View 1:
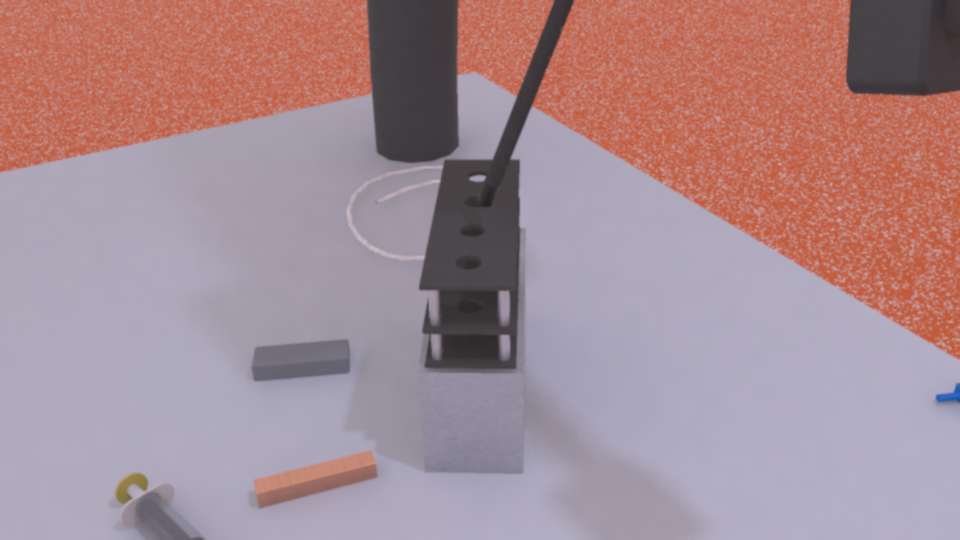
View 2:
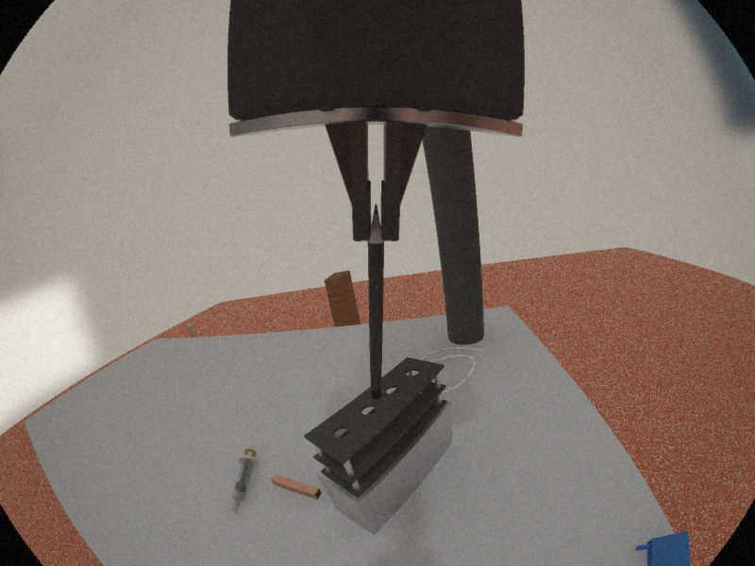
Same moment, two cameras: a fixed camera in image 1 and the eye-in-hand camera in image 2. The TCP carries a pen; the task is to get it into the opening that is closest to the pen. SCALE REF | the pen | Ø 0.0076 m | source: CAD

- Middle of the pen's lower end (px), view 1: [484, 203]
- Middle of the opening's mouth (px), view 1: [472, 230]
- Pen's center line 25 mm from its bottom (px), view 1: [500, 161]
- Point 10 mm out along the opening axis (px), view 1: [471, 211]
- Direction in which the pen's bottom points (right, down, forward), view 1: [-0.30, 0.73, 0.62]
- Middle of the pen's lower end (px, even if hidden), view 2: [376, 396]
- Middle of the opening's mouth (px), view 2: [369, 409]
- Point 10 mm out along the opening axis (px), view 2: [366, 399]
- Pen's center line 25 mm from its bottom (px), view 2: [376, 374]
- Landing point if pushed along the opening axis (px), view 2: [378, 408]
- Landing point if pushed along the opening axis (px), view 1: [484, 225]
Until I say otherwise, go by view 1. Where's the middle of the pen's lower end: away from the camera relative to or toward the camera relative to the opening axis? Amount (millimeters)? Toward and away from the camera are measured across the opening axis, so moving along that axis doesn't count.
5 mm away
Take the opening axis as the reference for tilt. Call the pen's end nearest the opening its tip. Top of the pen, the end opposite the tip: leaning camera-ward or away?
Camera-ward
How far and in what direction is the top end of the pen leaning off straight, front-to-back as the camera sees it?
10° toward the camera
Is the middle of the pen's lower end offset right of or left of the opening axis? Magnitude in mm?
6 mm right
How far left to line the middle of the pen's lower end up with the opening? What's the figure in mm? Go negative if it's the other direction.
6
